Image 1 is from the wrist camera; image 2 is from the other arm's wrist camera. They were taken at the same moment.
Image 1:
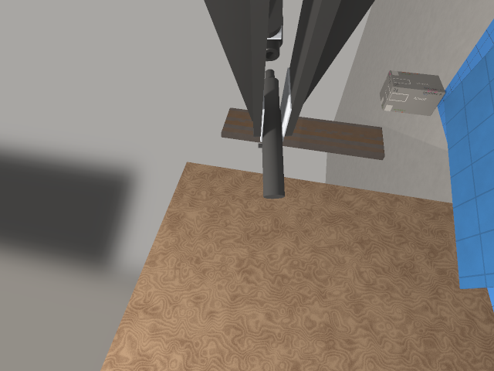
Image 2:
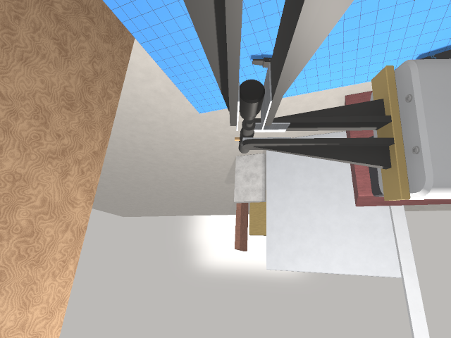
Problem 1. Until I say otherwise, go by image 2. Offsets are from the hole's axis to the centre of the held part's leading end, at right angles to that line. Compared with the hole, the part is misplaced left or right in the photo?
Right
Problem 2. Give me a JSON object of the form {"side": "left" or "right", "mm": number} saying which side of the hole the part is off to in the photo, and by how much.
{"side": "right", "mm": 1.4}
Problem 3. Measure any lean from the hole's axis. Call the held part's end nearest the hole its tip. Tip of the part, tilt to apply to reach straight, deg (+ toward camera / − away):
-3°
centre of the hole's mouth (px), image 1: (270, 55)
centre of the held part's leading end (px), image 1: (269, 71)
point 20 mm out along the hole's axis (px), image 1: (269, 89)
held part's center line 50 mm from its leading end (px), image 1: (273, 166)
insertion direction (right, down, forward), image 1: [0.05, -0.97, 0.23]
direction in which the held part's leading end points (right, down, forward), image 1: [-0.01, -0.97, 0.23]
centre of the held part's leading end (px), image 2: (249, 120)
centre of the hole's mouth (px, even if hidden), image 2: (248, 112)
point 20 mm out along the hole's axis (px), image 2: (246, 126)
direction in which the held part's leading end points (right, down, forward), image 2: [-0.02, -0.18, -0.98]
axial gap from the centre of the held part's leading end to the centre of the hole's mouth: 10.7 mm
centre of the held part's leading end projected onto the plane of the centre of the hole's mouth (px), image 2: (250, 112)
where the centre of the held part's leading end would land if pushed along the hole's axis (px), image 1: (270, 53)
